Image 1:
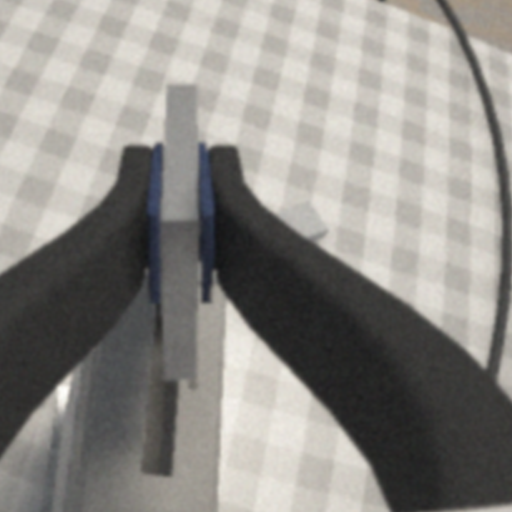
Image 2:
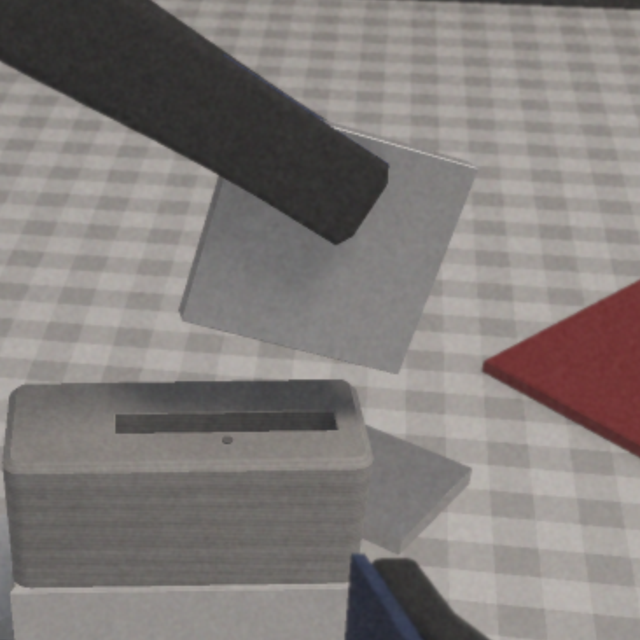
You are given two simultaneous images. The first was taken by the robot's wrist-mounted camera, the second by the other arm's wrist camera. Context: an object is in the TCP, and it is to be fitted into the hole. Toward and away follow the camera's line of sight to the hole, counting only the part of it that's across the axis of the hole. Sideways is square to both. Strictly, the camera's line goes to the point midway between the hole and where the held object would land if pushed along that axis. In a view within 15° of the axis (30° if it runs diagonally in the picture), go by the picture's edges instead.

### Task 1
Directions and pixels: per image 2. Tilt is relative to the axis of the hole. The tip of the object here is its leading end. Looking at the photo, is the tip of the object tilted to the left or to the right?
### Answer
To the left.

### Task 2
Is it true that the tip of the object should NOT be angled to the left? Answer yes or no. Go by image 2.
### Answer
yes

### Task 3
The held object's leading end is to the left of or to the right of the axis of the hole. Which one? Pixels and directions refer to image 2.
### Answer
Right

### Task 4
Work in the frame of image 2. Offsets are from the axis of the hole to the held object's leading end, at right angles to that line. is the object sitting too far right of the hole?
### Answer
yes

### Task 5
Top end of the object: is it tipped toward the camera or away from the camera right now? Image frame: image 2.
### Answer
away

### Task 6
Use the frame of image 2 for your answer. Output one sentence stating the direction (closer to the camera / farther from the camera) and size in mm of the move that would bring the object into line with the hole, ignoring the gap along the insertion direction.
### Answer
Move it 2.0 mm closer to the camera.

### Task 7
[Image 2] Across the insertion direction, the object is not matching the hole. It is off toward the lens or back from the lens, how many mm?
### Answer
Back from the lens, 2.0 mm.

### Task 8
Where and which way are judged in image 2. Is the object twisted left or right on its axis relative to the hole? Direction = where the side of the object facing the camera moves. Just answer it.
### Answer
Right
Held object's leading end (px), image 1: (181,300)
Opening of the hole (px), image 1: (164,381)
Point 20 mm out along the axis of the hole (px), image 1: (185,342)
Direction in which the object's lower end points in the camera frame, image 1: [-0.02, 0.81, 0.58]
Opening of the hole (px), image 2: (225,421)
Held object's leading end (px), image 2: (288,343)
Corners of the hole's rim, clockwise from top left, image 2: (115,413), (333,410), (337,429), (115,433)
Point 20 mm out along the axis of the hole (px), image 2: (229,328)
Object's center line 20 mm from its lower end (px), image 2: (325,235)
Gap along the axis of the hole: 16.3 mm
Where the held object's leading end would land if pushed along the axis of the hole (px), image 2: (282,418)
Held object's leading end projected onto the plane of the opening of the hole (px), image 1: (164,334)

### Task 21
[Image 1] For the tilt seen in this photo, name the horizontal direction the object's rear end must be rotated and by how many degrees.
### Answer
Right, 18.2°

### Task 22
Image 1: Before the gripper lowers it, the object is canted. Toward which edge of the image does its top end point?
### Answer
Left
